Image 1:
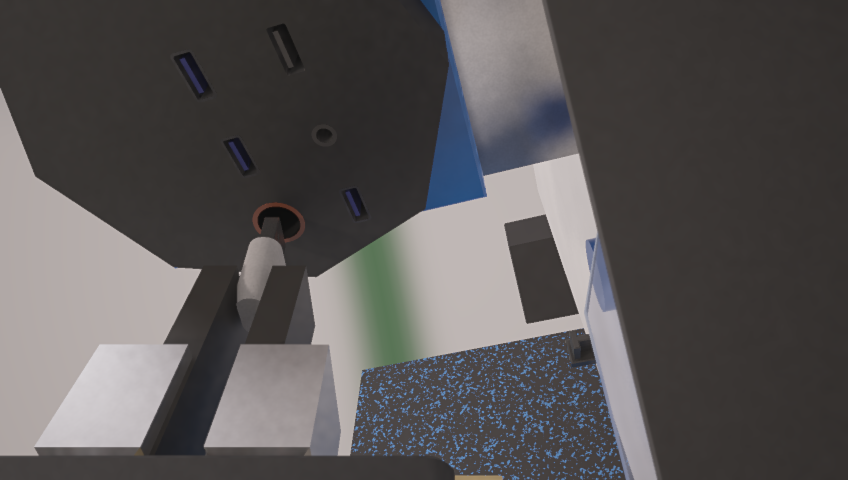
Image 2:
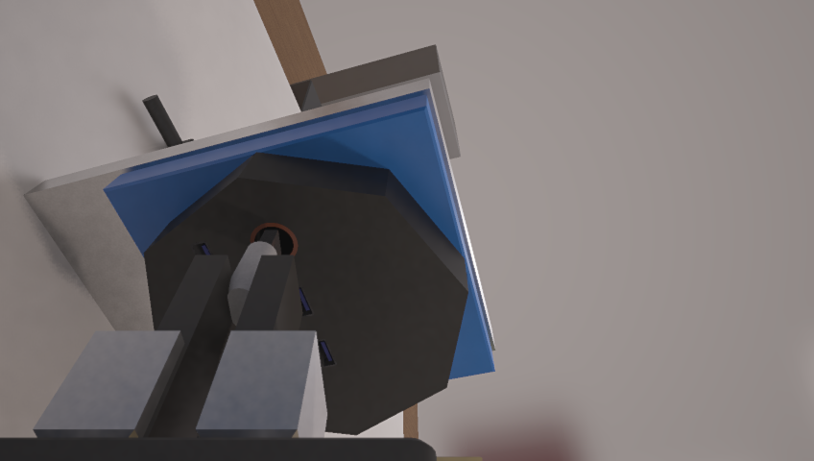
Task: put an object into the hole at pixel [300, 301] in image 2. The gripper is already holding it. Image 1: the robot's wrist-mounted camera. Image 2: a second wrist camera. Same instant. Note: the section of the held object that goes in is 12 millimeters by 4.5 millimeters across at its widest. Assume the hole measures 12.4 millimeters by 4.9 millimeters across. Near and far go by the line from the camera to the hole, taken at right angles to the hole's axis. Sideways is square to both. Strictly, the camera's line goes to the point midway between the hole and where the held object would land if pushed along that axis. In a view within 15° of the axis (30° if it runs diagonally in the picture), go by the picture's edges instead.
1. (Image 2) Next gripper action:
Twist the object 15 degrees counterclockwise, as seen from its rear end. Shift the object 15.5 mm right and 21.1 mm farther from the camera. Then slide it straight in.
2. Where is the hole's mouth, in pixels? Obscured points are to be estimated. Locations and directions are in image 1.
(240, 157)
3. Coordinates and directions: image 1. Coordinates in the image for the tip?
(275, 232)
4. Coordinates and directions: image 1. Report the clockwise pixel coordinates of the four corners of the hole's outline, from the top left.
(222, 141), (238, 136), (258, 172), (243, 176)
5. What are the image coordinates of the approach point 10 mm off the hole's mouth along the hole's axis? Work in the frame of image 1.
(232, 177)
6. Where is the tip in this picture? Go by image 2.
(273, 245)
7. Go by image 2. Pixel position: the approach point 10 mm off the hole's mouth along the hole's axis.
(294, 319)
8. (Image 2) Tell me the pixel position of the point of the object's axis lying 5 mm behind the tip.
(269, 253)
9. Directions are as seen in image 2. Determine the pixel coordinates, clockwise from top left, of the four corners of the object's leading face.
(264, 229), (278, 229), (282, 260), (269, 260)
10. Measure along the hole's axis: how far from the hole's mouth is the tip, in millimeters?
3.0 mm
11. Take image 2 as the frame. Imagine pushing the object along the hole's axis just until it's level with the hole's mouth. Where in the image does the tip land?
(275, 240)
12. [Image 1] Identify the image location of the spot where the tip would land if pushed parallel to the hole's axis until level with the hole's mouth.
(277, 225)
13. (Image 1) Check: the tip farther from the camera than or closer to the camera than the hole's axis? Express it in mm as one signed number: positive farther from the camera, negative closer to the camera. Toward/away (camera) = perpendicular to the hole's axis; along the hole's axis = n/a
20.8
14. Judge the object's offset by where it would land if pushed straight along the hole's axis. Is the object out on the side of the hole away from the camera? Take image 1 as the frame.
Yes
